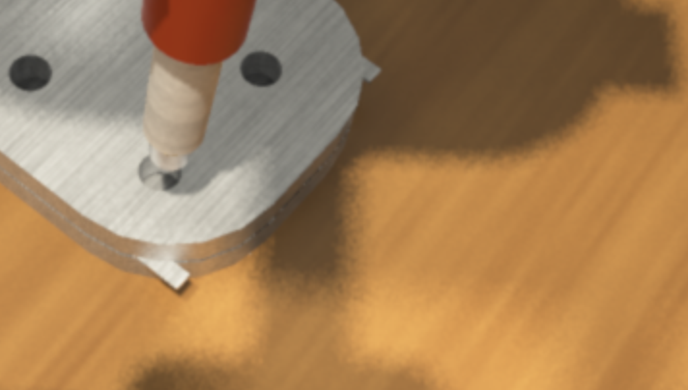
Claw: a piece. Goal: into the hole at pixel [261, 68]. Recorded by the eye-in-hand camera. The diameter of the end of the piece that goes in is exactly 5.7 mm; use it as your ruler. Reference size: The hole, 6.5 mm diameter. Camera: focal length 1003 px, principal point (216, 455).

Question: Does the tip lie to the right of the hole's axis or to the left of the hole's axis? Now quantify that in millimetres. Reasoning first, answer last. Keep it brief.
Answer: Tip at (169, 152), hole at (261, 68)
Gap along the axis ≈ 11.5 mm
Pushed straight in, it lands at (168, 198)
Its miss has a component of 80.3 px left
Scale that way ≈ 6.74 px/mm
Offset = 80.3 / 6.74 = 11.9 mm
Answer: 11.9 mm left
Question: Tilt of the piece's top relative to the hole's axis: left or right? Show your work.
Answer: Tip at (169, 152)
20 mm back along its center line: (187, 56)
If it were straight, that would be at (171, 52)
The difference has a component of 17.0 px right
At about 8.72 px/mm, that's 17.0 / 8.72 = 1.9 mm
Its top leans asin(1.9 / 20) = 5° that way, so its tip points left
Answer: Right
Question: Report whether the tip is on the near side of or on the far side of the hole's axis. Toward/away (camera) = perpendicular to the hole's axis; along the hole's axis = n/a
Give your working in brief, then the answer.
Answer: Tip at (169, 152), hole at (261, 68)
Gap along the axis ≈ 11.5 mm
Pushed straight in, it lands at (168, 198)
Its miss has a component of 138.2 px to the near side
Scale that way ≈ 5.82 px/mm
Offset = 138.2 / 5.82 = 23.7 mm
Answer: Near side
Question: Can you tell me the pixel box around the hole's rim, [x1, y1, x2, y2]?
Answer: [240, 51, 282, 87]
